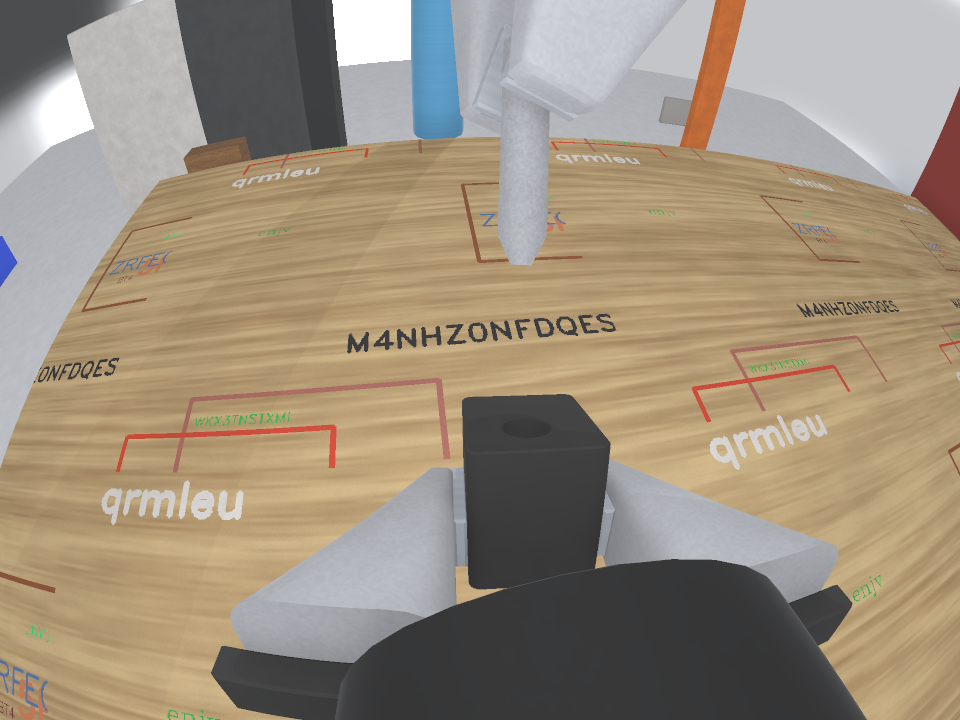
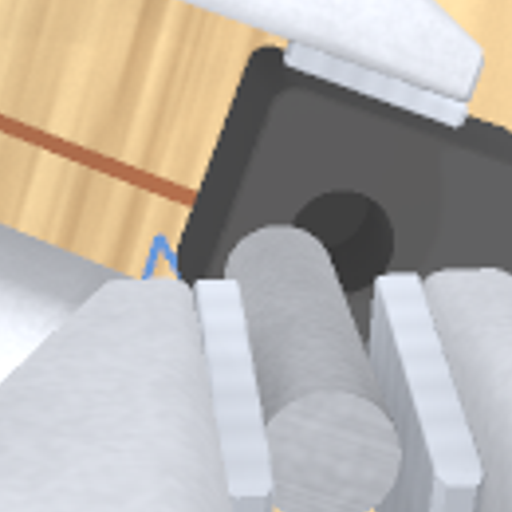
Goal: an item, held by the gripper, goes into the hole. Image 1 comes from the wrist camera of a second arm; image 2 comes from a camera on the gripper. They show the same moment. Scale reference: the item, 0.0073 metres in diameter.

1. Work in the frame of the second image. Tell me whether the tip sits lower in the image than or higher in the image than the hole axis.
higher

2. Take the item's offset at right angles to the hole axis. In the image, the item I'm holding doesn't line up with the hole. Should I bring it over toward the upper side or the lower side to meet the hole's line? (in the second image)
lower
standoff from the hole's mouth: 29.9 mm
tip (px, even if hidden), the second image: (273, 259)

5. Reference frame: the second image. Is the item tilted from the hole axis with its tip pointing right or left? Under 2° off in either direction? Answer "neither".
neither
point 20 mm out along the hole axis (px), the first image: (528, 320)
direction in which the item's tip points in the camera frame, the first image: [-0.03, 0.98, 0.20]
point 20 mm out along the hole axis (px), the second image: (371, 303)
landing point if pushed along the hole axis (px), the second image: (246, 175)

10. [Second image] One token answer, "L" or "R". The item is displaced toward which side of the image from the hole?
L

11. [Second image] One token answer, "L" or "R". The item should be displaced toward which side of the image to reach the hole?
R
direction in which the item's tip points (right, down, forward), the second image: [-0.02, -0.06, 1.00]
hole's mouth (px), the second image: (341, 243)

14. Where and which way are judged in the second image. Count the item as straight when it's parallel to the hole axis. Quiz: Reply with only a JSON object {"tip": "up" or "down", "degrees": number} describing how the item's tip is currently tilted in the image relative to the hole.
{"tip": "up", "degrees": 2}

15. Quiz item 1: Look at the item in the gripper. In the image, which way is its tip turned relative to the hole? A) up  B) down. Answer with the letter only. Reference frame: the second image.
A
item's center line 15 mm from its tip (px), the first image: (524, 166)
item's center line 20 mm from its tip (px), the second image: (299, 354)
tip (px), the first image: (520, 264)
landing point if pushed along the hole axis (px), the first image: (518, 450)
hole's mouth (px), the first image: (526, 427)
